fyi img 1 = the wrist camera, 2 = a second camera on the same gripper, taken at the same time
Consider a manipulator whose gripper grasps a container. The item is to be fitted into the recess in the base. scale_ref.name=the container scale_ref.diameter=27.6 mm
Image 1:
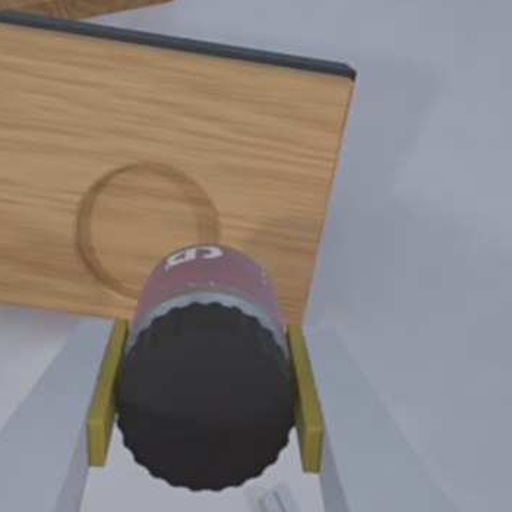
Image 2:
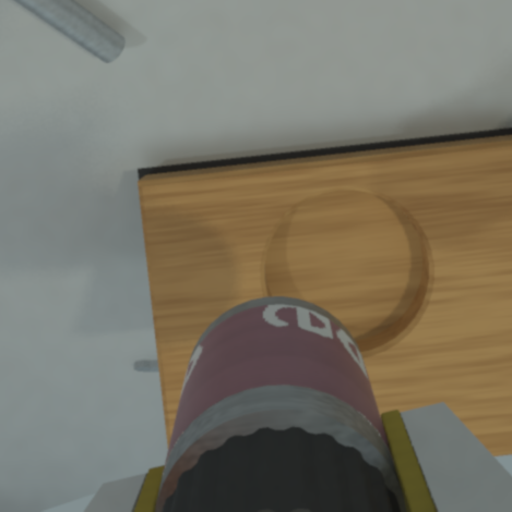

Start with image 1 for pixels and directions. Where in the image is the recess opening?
(146, 236)

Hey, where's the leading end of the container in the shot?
(208, 306)

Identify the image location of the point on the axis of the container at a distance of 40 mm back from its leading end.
(205, 393)

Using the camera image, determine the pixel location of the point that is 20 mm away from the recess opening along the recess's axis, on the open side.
(139, 263)

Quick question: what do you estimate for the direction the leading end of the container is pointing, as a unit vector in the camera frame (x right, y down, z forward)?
[0.02, -0.30, 0.96]

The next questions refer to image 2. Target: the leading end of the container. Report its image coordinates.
(276, 376)

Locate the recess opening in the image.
(347, 273)

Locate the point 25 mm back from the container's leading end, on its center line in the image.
(279, 483)

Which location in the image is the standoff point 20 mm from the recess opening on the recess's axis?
(358, 302)

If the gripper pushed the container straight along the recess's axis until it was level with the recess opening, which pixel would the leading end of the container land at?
(276, 290)

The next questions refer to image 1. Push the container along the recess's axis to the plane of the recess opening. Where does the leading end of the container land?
(210, 238)

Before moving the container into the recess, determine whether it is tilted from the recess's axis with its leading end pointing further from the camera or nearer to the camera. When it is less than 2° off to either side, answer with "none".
further

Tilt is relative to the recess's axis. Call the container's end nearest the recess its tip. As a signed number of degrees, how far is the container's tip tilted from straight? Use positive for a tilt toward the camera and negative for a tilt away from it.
-4°

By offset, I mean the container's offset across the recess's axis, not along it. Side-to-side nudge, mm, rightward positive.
-16 mm

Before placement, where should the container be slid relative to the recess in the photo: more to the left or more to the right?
It should be slid more to the left.
